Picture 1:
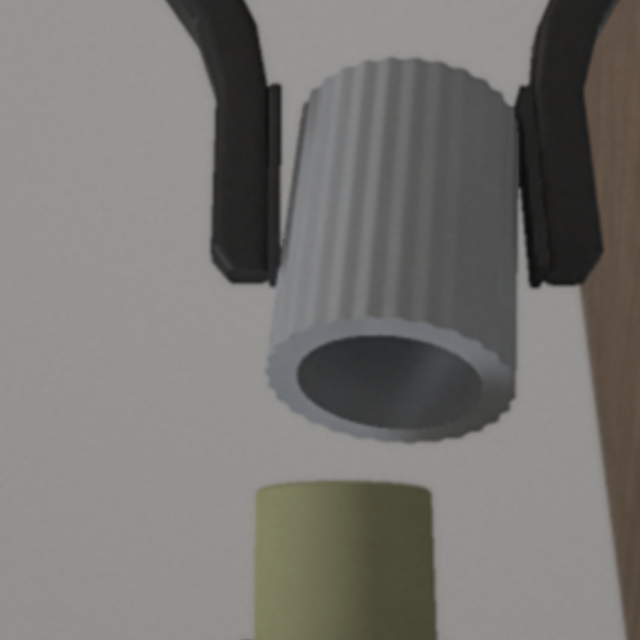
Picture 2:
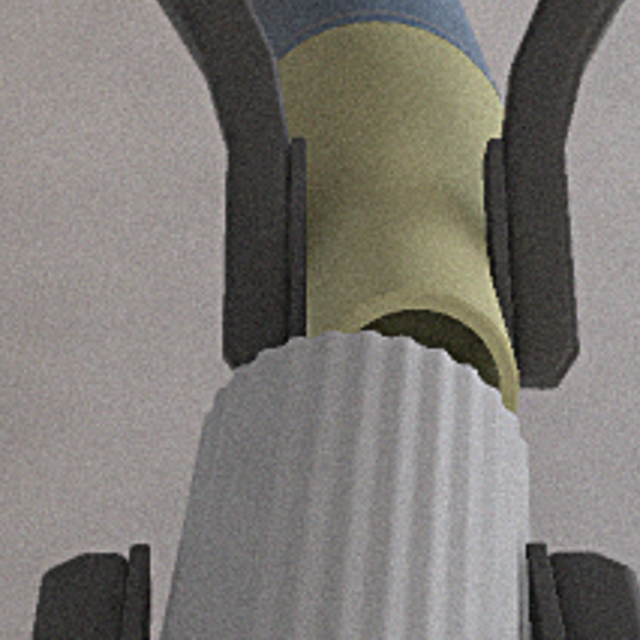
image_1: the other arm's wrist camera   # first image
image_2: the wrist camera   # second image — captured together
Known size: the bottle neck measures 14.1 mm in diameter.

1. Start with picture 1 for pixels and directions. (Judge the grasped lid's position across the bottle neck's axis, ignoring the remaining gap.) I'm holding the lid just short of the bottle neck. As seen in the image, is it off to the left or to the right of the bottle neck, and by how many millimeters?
To the right, 3.9 mm
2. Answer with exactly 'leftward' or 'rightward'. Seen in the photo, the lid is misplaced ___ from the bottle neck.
rightward
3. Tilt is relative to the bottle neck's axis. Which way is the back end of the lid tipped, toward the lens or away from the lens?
Away from the lens
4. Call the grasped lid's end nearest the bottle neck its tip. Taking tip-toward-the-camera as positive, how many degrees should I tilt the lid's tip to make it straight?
-19 degrees
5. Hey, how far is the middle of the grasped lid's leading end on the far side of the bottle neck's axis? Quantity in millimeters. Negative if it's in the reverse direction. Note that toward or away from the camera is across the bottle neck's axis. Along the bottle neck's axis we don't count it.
0.9
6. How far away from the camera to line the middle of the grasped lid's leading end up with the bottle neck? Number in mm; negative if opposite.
-0.9
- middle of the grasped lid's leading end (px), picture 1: [389, 384]
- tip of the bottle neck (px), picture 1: [343, 490]
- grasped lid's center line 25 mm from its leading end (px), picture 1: [407, 146]
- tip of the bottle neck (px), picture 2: [415, 391]
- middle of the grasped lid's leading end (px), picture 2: [363, 459]
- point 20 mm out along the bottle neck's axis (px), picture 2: [441, 543]
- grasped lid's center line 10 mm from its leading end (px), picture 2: [351, 586]
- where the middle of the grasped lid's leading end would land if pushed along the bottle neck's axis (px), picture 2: [357, 400]
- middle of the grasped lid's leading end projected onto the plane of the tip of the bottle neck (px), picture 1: [392, 491]
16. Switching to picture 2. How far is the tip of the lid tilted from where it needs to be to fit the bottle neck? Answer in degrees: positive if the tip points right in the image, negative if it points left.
+9°
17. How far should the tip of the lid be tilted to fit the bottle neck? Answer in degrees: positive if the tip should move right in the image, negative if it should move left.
-9°
